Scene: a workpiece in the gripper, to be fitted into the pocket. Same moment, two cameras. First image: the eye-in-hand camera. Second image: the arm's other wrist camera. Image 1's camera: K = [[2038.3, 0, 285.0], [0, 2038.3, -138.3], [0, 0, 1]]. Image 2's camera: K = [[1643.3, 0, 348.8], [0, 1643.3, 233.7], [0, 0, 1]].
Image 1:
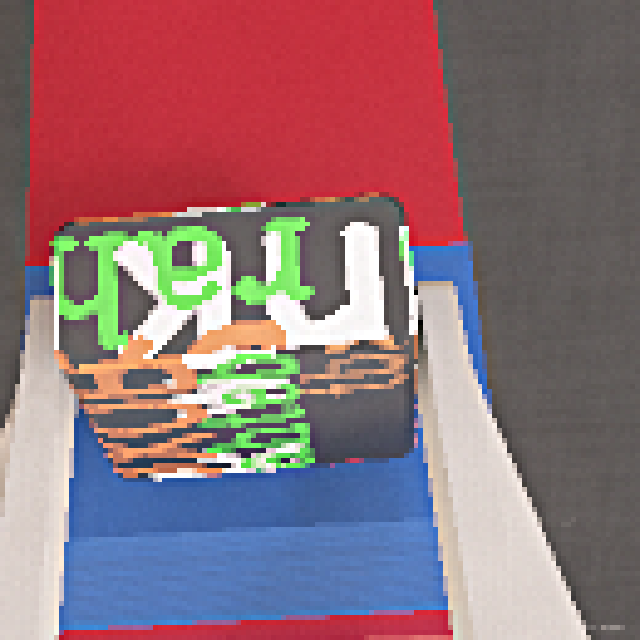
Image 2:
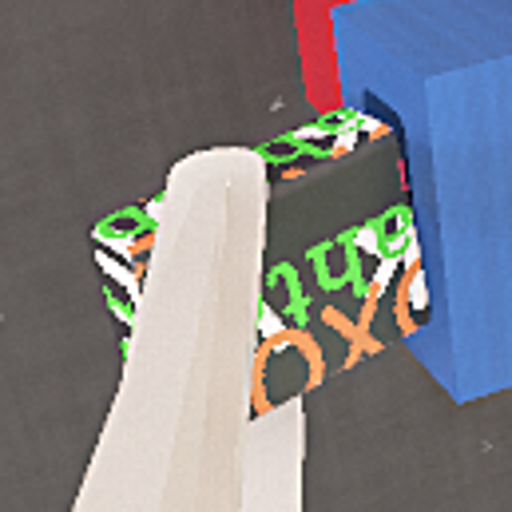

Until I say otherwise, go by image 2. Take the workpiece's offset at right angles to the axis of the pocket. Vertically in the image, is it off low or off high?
Low
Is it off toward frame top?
No
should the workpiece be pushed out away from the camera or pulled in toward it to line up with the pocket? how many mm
pushed out away from the camera, 3 mm
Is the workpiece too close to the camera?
Yes.
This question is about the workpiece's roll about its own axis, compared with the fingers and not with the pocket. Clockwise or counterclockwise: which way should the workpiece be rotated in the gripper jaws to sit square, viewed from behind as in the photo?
Clockwise
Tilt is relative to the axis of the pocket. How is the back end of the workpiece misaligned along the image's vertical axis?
Tilted down
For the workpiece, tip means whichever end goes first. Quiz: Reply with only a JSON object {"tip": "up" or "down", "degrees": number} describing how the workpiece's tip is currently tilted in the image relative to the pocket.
{"tip": "up", "degrees": 9}
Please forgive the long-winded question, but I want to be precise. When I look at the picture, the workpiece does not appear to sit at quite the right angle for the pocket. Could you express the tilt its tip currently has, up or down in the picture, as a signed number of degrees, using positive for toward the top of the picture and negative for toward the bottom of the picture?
+9°
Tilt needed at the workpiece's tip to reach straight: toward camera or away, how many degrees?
Toward, 9°
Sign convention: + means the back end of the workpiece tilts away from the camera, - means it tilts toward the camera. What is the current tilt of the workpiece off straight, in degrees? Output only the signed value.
-9
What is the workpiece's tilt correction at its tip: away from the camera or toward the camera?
The tip needs 9° toward the camera.
